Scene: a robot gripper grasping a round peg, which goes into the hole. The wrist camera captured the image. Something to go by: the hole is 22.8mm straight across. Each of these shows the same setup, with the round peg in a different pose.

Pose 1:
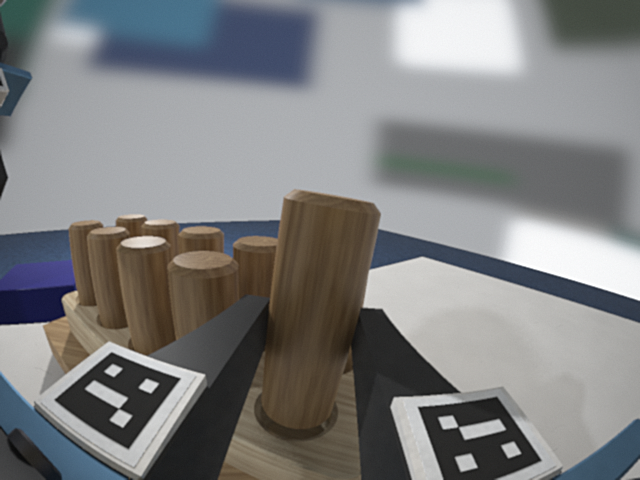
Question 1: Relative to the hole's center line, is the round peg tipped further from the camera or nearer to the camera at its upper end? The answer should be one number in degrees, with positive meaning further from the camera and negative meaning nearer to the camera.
0

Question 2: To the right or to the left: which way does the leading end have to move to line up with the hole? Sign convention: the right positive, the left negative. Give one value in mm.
0
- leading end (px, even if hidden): (296, 405)
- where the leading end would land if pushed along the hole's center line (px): (296, 409)
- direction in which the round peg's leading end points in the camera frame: [-0.17, 0.97, 0.20]
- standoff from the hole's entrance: 2 mm

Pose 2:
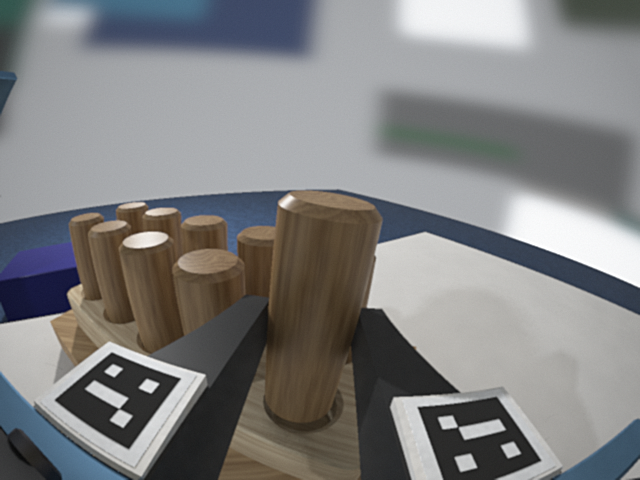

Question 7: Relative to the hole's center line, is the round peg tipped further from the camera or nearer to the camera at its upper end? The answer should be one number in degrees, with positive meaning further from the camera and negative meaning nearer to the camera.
0

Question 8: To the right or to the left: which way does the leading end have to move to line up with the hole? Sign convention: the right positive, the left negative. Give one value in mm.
2
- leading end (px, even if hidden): (298, 398)
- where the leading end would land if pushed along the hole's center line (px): (298, 402)
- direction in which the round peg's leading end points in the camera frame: [-0.15, 0.94, 0.32]
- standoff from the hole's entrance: 2 mm

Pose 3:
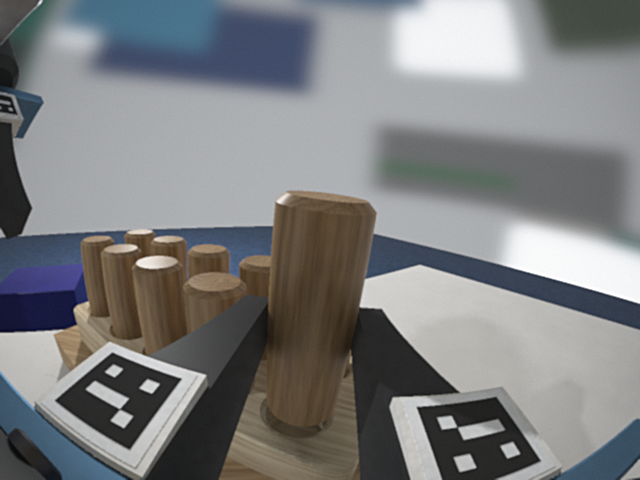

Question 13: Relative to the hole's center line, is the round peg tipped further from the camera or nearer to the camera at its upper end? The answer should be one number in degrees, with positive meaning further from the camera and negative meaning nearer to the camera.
-4

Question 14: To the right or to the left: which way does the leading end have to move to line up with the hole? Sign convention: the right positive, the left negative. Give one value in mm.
-1
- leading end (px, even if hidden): (301, 402)
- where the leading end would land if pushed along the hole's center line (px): (299, 423)
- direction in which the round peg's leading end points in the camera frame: [-0.12, 0.96, 0.25]
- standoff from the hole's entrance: 11 mm
